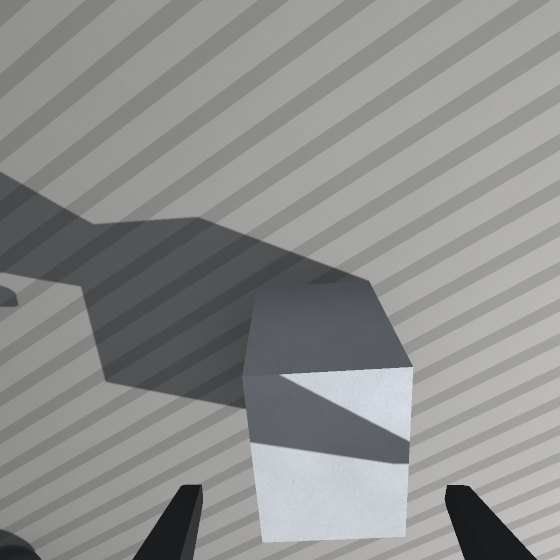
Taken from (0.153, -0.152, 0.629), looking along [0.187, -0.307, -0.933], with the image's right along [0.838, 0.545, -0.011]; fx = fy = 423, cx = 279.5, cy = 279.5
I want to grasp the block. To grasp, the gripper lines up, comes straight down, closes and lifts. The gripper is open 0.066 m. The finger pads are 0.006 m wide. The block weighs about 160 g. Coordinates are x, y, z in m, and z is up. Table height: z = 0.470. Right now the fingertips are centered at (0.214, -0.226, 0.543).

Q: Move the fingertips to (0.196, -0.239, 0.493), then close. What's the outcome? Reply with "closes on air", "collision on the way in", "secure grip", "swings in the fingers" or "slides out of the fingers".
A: collision on the way in

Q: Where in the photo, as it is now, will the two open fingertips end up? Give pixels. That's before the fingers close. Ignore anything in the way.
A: (169, 386) and (341, 386)
